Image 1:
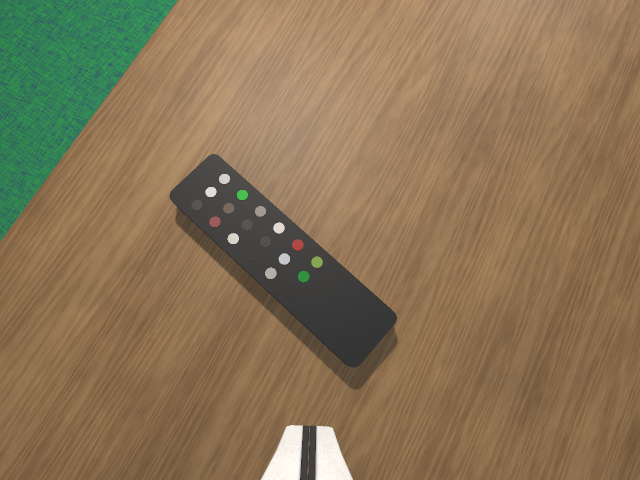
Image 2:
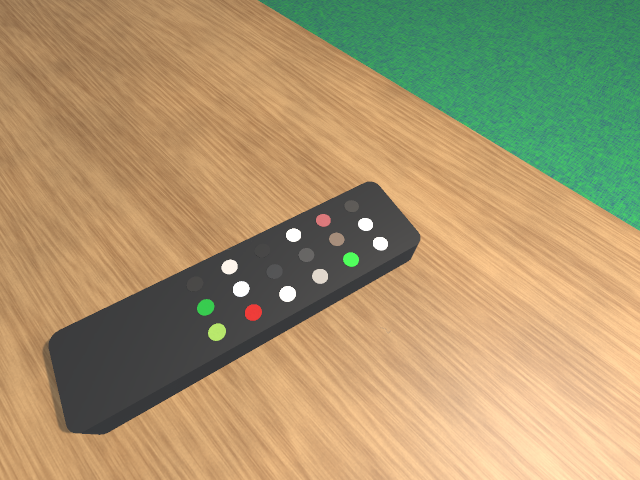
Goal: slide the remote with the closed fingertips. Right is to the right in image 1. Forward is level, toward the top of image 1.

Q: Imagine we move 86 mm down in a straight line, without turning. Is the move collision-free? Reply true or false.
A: true
